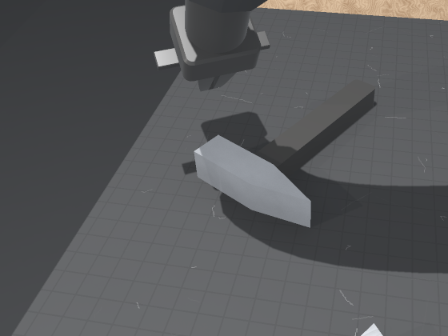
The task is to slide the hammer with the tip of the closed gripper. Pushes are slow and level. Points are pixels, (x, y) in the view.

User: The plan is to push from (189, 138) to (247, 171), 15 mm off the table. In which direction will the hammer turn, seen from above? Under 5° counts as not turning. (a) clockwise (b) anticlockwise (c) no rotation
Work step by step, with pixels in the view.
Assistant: In the view, it goes mostly right.
The center of mass is at (253, 173).
The push's line passes through the center of mass.
Pushing right, through the center of mass, slides it with almost no turn.
Answer: c
